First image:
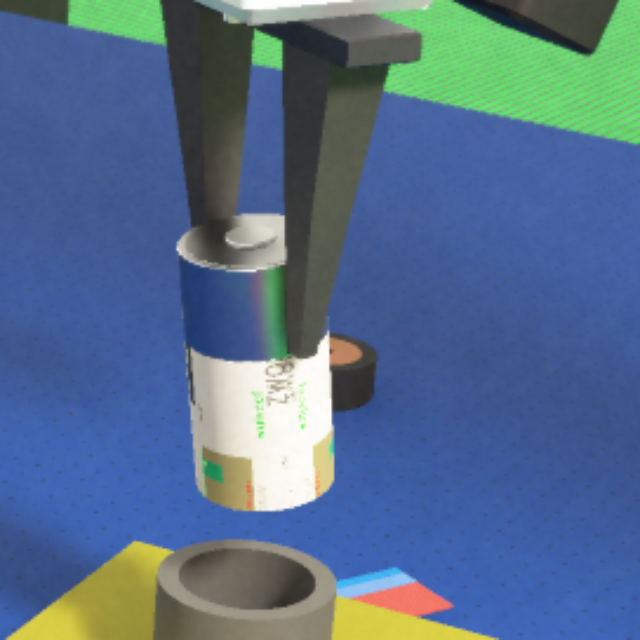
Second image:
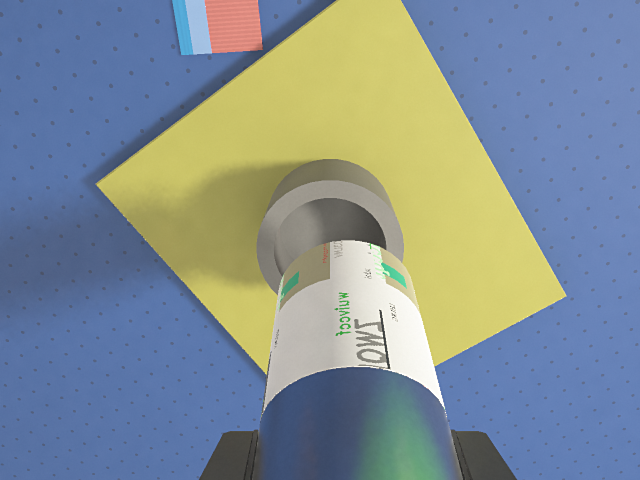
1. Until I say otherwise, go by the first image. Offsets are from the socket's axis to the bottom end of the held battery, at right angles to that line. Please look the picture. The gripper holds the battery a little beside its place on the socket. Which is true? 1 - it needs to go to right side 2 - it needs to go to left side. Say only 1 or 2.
2
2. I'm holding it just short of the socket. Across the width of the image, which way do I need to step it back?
To the left.
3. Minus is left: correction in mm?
-2.4 mm
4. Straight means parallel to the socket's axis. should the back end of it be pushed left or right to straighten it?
right
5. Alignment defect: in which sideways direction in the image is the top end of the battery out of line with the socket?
Left
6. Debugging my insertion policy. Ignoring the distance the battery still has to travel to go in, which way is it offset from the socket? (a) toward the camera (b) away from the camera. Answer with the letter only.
a
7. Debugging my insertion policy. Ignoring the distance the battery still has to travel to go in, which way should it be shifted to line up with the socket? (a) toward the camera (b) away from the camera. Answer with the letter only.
b
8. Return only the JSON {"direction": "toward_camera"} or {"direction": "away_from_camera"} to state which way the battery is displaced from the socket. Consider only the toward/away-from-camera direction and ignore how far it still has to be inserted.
{"direction": "toward_camera"}
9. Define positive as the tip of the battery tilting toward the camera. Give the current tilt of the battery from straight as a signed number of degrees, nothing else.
-5
